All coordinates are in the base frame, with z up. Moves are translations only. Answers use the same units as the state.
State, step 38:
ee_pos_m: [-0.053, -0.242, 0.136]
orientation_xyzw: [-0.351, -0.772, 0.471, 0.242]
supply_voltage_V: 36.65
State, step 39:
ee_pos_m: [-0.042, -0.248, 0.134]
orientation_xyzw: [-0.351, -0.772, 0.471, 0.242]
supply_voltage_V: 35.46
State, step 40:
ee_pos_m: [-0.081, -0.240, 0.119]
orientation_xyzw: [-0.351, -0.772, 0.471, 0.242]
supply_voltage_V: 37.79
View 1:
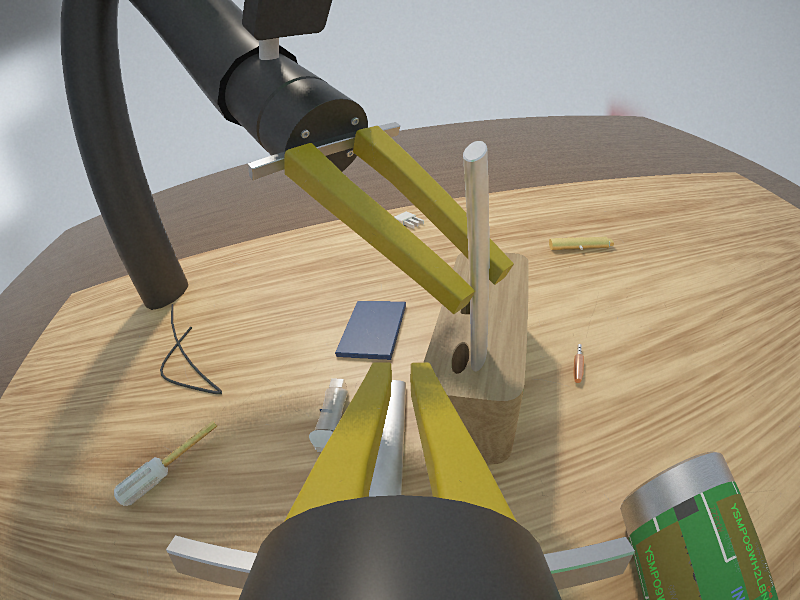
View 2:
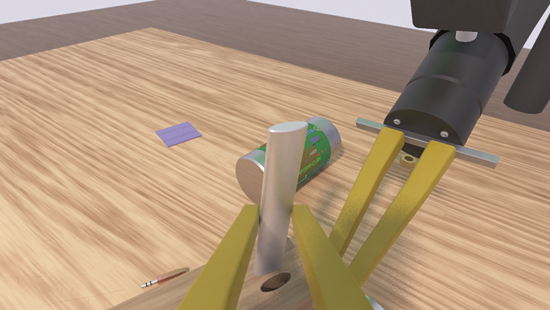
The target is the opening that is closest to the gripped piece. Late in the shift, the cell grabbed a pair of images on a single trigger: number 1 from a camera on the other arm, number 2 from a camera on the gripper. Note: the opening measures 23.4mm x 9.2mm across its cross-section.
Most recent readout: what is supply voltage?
37.79 V
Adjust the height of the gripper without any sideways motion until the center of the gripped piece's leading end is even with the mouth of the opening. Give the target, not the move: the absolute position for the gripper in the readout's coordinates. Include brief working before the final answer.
Now at [-0.081, -0.240, 0.119]
Move by [0.000, 0.000, -0.002]
x: -0.081 + 0.000 = -0.081
y: -0.240 + 0.000 = -0.240
z: 0.119 - 0.002 = 0.117
So: [-0.081, -0.240, 0.117]
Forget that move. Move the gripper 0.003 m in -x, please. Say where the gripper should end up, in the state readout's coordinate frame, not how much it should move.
[-0.084, -0.240, 0.119]
